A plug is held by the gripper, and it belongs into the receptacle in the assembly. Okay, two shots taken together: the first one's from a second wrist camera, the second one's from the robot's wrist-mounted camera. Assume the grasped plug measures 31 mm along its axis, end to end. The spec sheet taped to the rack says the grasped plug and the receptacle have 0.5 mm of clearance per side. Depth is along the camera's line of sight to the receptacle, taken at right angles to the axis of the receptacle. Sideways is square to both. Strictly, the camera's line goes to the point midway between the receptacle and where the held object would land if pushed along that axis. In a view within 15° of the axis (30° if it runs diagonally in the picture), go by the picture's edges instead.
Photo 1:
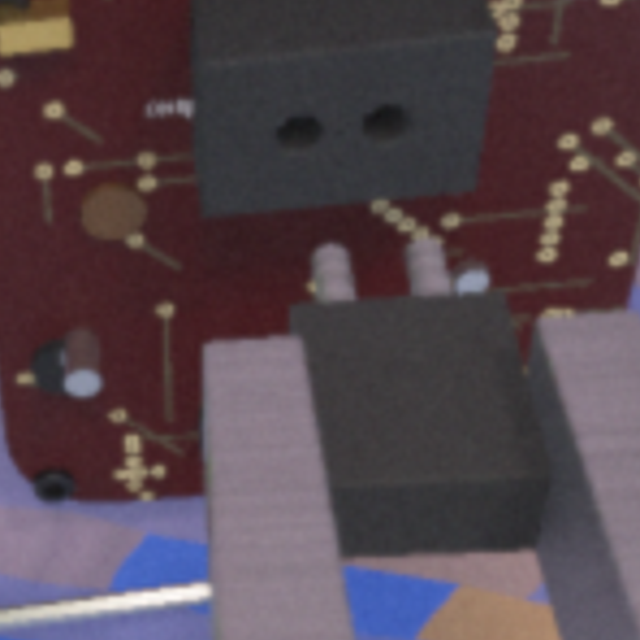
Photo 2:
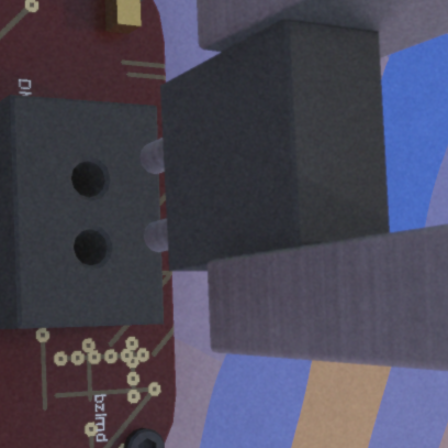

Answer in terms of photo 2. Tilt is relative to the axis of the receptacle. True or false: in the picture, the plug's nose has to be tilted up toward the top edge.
True

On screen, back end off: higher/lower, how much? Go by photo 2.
Higher, 2°

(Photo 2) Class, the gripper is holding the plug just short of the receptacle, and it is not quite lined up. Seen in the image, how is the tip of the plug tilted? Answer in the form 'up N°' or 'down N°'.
down 2°

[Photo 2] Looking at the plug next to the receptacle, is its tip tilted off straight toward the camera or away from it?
Its tip is tilted off toward the camera.

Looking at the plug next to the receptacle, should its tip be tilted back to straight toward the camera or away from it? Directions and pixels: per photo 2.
Its tip should be tilted back away from the camera.

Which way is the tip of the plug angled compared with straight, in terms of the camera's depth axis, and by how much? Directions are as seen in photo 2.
Toward the camera, 2°
